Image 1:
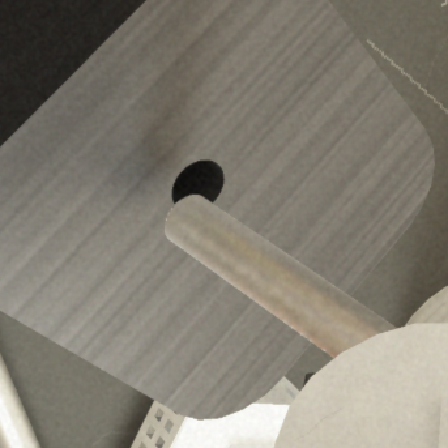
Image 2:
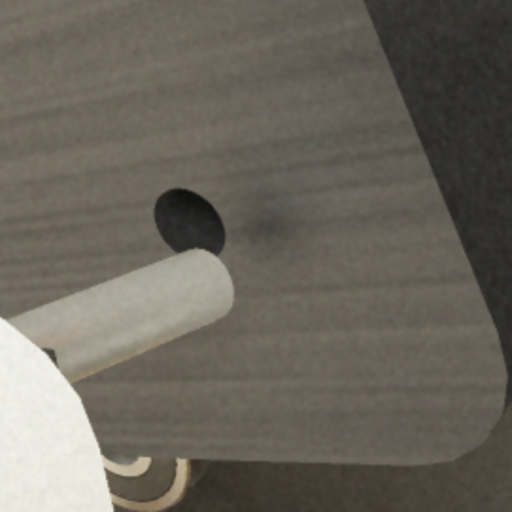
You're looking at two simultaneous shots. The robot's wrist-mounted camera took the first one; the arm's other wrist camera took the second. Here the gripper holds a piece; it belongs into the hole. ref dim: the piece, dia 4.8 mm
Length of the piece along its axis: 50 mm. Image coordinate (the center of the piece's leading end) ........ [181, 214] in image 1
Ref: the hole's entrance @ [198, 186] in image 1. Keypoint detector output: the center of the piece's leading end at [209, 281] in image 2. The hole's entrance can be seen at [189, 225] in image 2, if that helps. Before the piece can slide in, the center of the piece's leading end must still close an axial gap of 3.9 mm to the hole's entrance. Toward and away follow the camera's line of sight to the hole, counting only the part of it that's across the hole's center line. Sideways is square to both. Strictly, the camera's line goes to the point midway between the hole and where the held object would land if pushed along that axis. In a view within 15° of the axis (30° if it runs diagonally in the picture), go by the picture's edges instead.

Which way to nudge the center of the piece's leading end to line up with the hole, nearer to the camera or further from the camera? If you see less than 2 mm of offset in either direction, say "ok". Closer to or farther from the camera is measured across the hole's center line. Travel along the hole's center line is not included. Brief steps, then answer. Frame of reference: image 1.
Image 1: tip at [181, 214], hole at [198, 186]
Image 2: tip at [209, 281], hole at [189, 225]
Let g be the gap along the axis, d the offset away from image 1's camera, and s the offset downward in image 1
s ≈ 3.0 mm
In image 1 it looks 0.5 mm out along the axis: 0.65 g + 0.76 d - 0.02 s = 0.5
In image 2 it looks 1.5 mm out along the axis: 0.67 g - 0.33 d - 0.67 s = 1.5
Solving: g = 3.9 mm, d = -2.6 mm
Answer: Further
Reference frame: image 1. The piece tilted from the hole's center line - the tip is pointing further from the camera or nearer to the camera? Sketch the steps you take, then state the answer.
Tip at [181, 214]
20 mm back along its center line: [344, 328]
If it were straight, that would be at [308, 327]
The difference has a component of 33.5 px further from the camera
At about 7.9 px/mm, that's 33.5 / 7.9 = 4.2 mm
Its back end leans asin(4.2 / 20) = 12° that way, so its tip points nearer to the camera
Answer: Nearer
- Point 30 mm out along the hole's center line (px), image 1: [396, 350]
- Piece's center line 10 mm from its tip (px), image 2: [108, 323]
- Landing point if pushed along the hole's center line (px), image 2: [238, 255]
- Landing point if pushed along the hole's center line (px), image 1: [160, 196]
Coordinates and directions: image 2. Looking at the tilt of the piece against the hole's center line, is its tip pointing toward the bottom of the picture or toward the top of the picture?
Down
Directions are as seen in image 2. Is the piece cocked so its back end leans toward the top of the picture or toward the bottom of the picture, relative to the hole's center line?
Up
